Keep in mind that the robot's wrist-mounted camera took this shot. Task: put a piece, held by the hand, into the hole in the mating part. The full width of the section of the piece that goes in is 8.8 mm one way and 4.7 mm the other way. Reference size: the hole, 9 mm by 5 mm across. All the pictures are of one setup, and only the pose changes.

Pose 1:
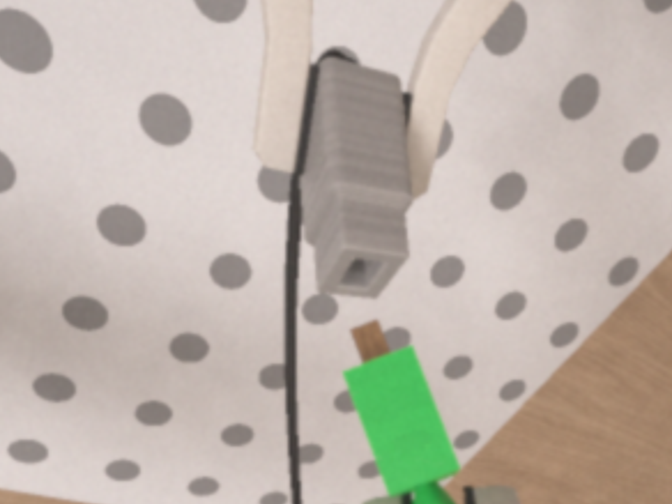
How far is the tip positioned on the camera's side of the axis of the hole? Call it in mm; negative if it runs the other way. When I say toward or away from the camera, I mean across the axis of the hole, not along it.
0.0

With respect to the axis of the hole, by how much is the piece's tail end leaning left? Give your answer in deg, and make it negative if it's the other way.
-16

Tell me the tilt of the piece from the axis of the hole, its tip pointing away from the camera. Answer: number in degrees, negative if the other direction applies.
-6

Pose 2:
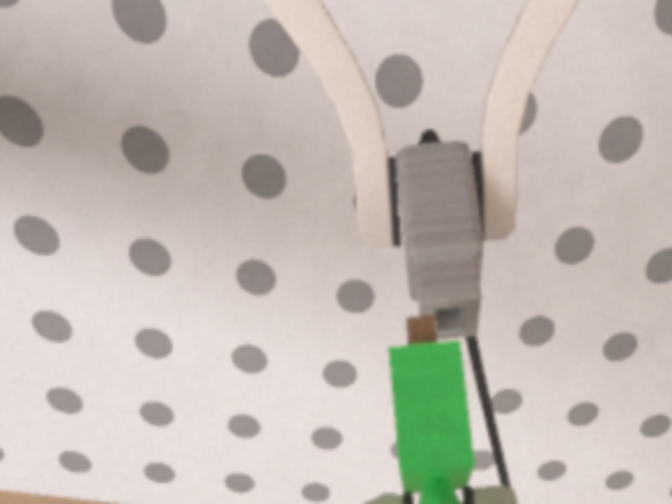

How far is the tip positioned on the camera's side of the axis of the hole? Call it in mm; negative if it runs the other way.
+12.1

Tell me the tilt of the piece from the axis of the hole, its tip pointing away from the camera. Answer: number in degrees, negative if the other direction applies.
-3

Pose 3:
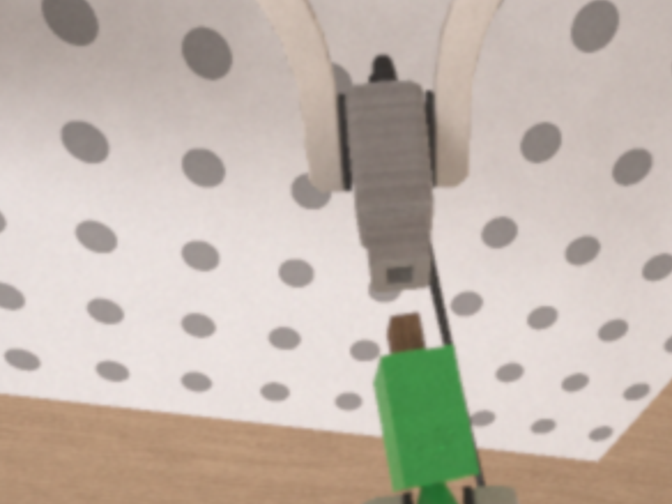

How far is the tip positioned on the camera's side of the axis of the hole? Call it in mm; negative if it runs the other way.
+17.8

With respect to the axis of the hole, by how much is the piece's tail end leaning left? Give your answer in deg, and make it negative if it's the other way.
-5

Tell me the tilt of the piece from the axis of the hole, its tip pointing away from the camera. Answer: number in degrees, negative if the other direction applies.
-1

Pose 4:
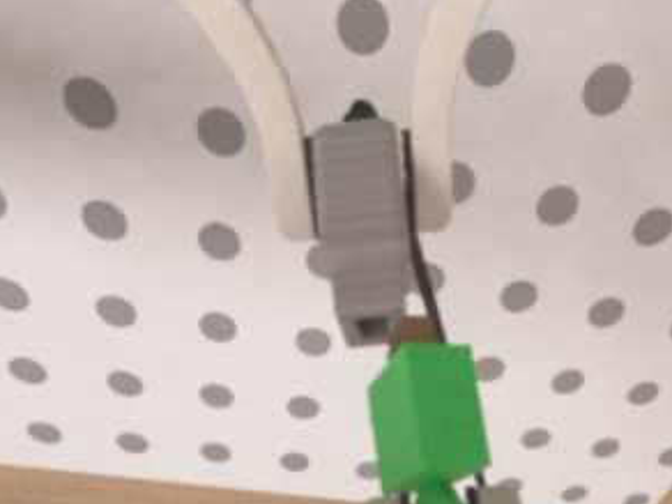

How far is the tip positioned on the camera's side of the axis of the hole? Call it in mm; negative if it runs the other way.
+0.8

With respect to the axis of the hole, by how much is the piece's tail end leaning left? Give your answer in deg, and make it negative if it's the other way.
-3

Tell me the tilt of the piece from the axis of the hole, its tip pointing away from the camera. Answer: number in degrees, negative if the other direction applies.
0

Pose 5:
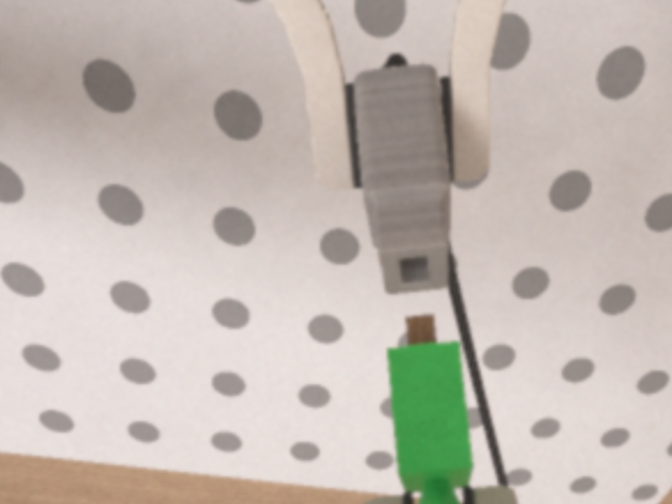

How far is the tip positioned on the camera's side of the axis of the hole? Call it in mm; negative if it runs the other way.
0.0

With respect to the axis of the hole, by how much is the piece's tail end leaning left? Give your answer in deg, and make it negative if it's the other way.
0

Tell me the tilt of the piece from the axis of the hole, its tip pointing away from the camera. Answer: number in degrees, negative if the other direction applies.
0

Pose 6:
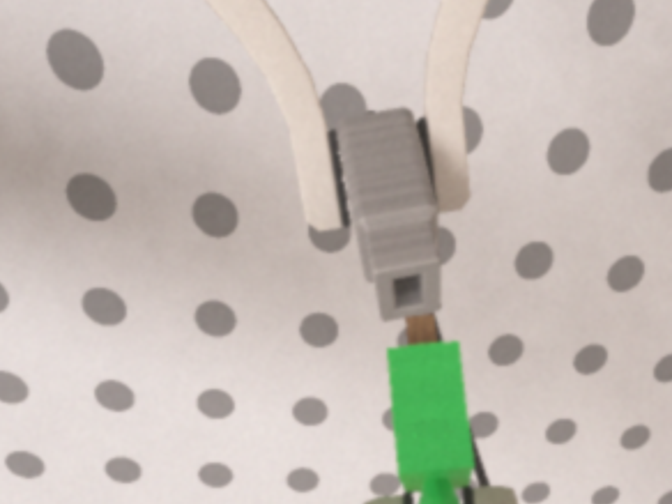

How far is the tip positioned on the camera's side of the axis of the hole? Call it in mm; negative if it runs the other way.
+1.9

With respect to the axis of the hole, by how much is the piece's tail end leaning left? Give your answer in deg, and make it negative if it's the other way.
+6

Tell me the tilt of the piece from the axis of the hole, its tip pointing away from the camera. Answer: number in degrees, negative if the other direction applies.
-8

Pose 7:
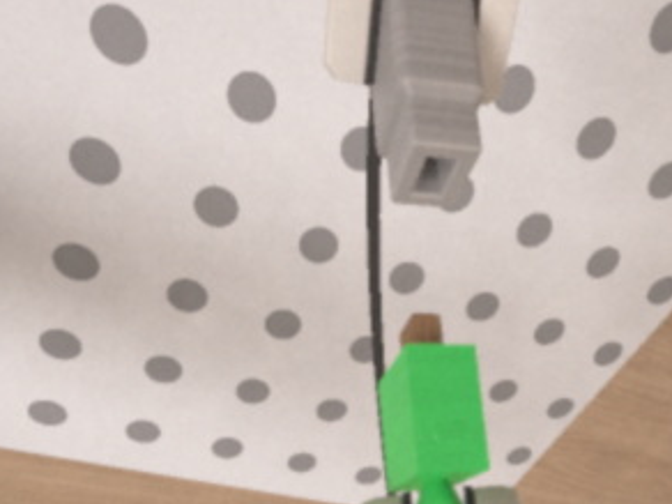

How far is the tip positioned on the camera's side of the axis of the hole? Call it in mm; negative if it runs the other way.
-6.4

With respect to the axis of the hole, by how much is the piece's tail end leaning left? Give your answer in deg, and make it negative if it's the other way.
0

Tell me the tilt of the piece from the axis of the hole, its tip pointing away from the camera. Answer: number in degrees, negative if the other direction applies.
-2

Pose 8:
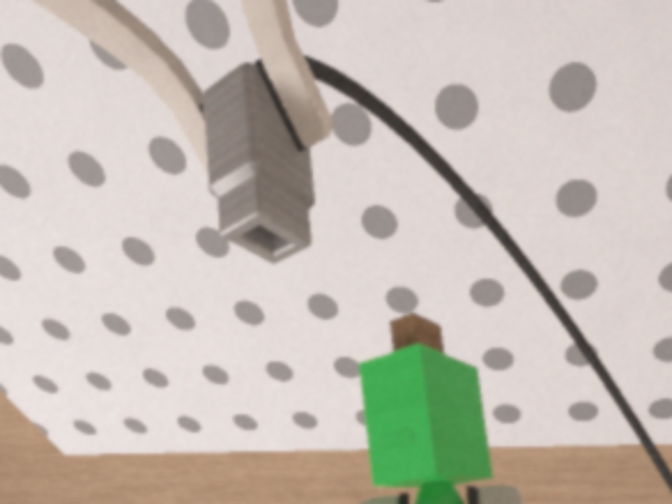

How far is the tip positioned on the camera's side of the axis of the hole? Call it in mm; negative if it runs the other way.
+20.1

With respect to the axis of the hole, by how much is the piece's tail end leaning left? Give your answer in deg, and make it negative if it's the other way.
-1

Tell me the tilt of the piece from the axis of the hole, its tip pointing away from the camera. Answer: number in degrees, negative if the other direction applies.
-5
